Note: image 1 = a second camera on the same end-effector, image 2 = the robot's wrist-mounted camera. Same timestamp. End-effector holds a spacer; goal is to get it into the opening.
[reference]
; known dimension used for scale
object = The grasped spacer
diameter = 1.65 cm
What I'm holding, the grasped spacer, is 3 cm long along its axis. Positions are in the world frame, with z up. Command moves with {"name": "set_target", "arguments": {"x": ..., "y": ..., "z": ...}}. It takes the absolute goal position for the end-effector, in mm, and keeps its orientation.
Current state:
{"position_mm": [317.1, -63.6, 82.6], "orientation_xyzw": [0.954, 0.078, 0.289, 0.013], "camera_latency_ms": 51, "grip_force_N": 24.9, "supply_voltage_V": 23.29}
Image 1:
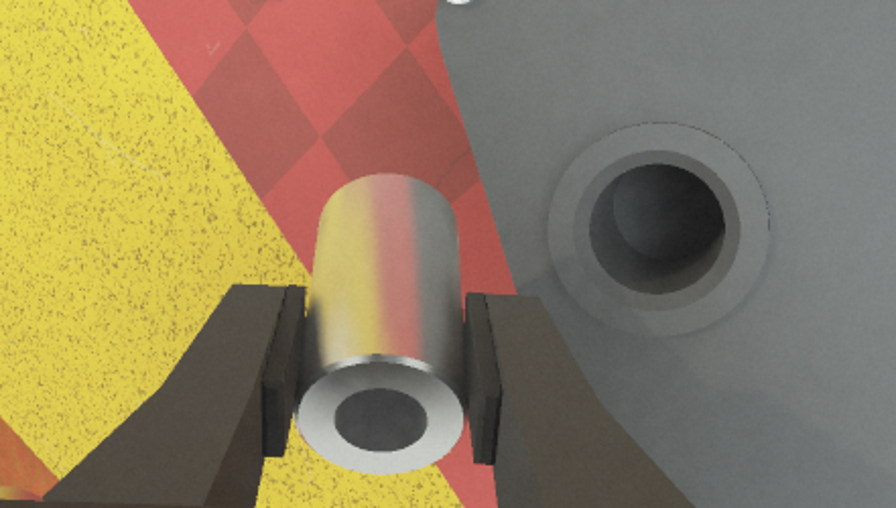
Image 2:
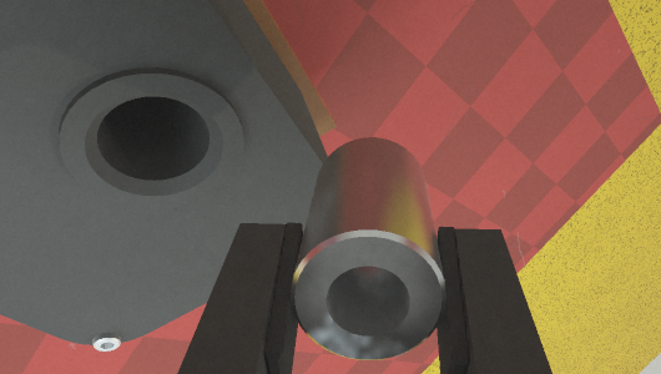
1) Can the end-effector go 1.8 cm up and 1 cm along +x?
{"name": "set_target", "arguments": {"x": 327.1, "y": -63.6, "z": 100.6}}
